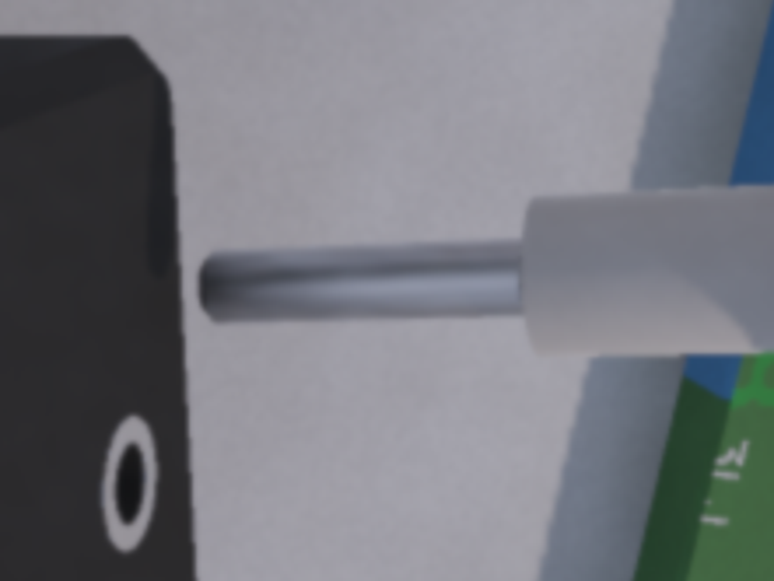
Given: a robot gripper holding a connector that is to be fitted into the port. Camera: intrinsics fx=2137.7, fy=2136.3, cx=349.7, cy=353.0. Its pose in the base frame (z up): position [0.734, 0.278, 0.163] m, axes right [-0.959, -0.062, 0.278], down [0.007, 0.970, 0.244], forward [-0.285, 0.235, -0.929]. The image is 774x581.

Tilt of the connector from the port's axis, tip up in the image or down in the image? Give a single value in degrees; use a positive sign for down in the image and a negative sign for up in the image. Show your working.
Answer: Tip at (207, 287)
20 mm back along its center line: (577, 275)
If it were straight, that would be at (579, 302)
The difference has a component of 26.6 px up in the image
At about 19.82 px/mm, that's 26.6 / 19.82 = 1.3 mm
Its back end leans asin(1.3 / 20) = 4° that way, so its tip points down in the image
Answer: +4
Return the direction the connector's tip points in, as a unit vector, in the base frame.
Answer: [0.83, 0.15, -0.54]
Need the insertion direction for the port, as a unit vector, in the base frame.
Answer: [0.84, 0.08, -0.54]
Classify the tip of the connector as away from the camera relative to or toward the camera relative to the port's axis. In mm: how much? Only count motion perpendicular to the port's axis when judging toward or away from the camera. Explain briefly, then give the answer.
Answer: Tip at (207, 287), port at (129, 483)
Gap along the axis ≈ 2.9 mm
Pushed straight in, it lands at (156, 285)
Its miss has a component of 16.0 px away from the camera
Scale that way ≈ 6.97 px/mm
Offset = 16.0 / 6.97 = 2.3 mm
Answer: Away, 2.3 mm
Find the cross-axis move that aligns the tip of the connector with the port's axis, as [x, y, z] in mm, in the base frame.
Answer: [1.9, 9.6, 4.5]
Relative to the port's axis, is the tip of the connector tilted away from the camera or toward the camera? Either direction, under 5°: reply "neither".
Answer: neither
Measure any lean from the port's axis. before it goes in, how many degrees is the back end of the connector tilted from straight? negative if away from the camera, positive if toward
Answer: +2°
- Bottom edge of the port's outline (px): (127, 525)
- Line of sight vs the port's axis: 68°
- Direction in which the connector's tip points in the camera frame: [-0.95, 0.02, 0.30]
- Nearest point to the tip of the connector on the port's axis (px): (180, 487)
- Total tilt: 4°
